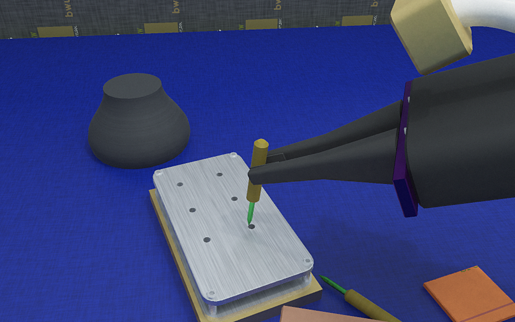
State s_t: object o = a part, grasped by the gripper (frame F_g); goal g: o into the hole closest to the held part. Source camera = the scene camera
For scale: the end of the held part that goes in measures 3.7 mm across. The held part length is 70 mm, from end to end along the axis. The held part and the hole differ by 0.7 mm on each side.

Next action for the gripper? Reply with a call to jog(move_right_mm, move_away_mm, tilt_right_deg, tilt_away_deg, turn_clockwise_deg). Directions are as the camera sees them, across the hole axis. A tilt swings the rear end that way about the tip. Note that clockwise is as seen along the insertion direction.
jog(1.9, 2.0, -6, 2, 0)
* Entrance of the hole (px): (251, 226)
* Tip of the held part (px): (248, 224)
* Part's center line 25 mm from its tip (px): (253, 197)
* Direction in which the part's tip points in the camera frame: [-0.12, 0.79, 0.60]
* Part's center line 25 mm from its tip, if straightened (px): (248, 196)
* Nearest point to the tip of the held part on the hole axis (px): (251, 222)
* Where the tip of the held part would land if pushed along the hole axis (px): (248, 228)
